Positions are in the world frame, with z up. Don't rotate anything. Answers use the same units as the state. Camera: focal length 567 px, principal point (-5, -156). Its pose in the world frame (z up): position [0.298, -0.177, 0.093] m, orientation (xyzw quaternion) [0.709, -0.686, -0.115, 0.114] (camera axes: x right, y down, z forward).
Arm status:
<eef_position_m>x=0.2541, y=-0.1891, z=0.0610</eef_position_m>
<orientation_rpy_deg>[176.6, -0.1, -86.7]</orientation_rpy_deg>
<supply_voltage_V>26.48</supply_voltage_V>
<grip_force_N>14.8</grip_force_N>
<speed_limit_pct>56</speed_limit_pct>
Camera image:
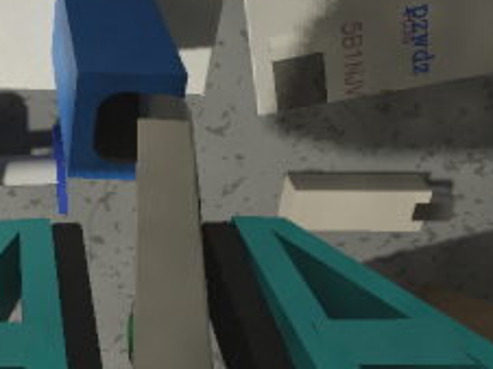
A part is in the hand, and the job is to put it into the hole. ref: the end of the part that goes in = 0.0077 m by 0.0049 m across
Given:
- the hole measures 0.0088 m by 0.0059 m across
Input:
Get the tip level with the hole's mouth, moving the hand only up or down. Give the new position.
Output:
x=0.2541, y=-0.1891, z=0.0577
